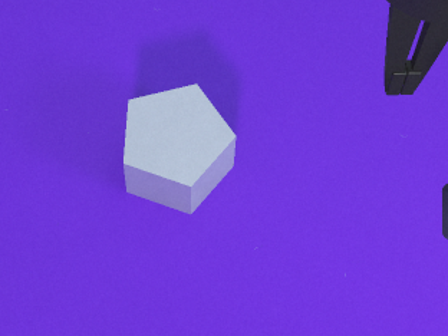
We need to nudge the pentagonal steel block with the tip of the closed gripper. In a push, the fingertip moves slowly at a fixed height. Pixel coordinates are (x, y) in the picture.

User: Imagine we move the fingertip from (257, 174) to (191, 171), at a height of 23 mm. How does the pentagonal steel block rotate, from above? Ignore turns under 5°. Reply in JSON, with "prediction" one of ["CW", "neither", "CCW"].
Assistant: {"prediction": "CW"}
